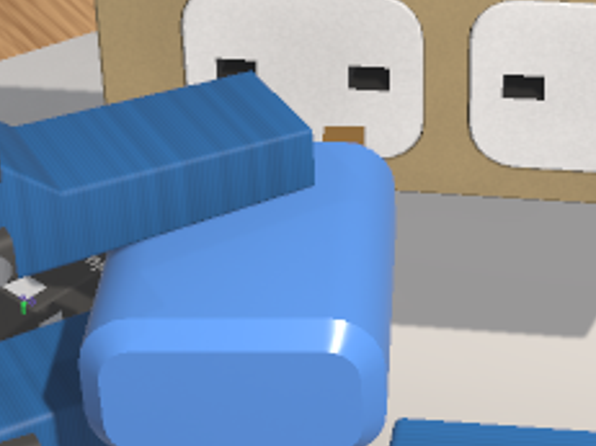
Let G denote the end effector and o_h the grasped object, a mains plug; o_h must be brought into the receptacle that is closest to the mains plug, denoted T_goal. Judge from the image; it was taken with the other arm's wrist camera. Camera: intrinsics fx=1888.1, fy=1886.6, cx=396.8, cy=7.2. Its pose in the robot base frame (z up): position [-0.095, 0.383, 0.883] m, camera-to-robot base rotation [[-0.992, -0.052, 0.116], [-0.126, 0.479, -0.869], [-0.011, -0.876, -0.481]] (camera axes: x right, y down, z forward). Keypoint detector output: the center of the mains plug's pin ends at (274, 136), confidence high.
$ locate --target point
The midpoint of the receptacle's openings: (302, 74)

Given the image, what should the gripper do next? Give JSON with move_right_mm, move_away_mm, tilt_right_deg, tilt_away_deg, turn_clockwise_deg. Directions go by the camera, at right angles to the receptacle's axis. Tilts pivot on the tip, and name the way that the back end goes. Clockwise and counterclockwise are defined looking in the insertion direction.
{"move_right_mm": 1.2, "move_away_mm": -0.3, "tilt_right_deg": -5, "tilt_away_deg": 3, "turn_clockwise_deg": 1}

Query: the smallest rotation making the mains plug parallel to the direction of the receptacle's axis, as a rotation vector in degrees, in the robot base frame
[-1, 0, -6]

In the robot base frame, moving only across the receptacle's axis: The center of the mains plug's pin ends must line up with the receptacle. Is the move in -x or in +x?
-x

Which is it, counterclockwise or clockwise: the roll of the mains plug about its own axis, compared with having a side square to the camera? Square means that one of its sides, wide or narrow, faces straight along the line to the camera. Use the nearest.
counterclockwise

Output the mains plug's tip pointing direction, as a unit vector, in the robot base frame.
[0.10, -0.99, -0.02]
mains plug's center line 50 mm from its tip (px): (242, 334)
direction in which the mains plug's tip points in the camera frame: [0.03, -0.47, 0.88]
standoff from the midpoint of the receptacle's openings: 18.9 mm
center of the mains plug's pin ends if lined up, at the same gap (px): (281, 136)
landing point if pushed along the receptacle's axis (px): (295, 74)
